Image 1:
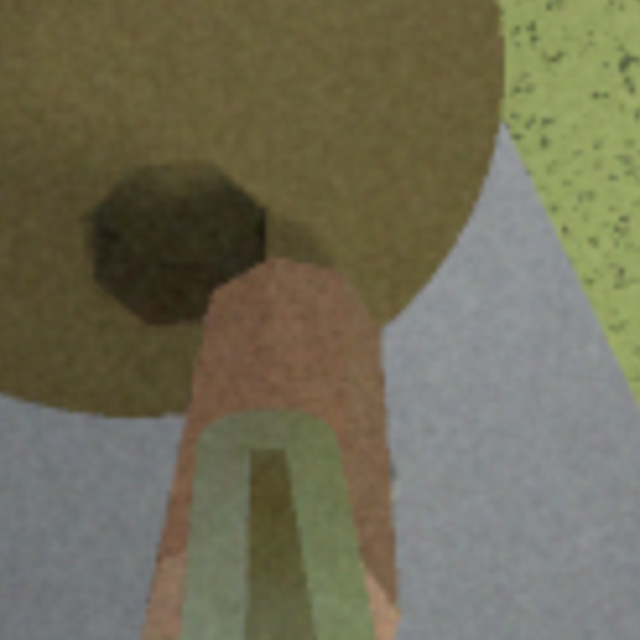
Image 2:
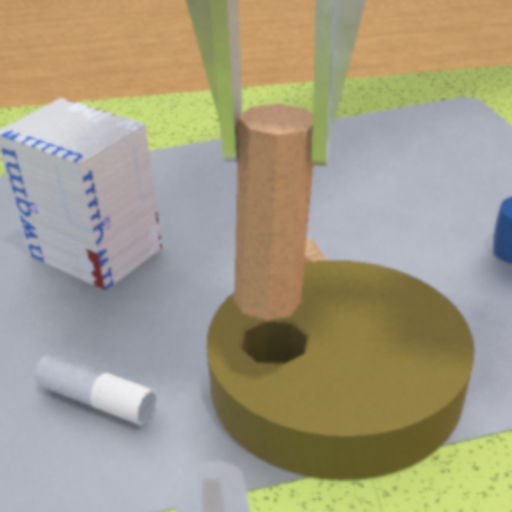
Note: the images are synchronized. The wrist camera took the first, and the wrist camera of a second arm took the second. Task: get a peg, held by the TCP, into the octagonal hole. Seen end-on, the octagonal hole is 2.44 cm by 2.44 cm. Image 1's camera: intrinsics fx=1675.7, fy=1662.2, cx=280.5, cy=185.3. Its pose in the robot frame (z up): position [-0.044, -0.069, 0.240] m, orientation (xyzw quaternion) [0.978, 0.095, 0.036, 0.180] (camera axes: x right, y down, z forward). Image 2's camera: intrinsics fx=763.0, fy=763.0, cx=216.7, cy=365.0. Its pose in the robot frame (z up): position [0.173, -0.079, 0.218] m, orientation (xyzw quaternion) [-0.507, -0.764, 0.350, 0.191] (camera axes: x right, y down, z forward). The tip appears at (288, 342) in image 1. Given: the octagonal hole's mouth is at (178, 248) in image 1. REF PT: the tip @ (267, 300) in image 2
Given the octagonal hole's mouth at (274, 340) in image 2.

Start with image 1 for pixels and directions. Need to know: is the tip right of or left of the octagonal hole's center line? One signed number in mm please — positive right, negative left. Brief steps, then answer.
Tip at (288, 342), octagonal hole at (178, 248)
Gap along the axis ≈ 30.7 mm
Pushed straight in, it lands at (280, 245)
Its miss has a component of 101.8 px right
Scale that way ≈ 7.14 px/mm
Offset = 101.8 / 7.14 = 14.3 mm
=> 14.3
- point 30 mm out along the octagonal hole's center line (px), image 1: (173, 343)
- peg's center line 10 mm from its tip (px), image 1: (286, 375)
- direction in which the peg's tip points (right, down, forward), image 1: [0.03, -0.30, 0.95]
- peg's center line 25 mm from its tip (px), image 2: (270, 237)
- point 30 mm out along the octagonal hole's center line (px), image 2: (273, 277)
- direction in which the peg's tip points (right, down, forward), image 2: [-0.01, 0.76, 0.64]
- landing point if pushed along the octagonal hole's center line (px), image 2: (268, 365)
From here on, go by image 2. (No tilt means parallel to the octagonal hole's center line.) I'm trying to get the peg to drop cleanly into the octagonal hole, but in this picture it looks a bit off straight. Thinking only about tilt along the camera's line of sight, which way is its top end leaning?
Away from the camera
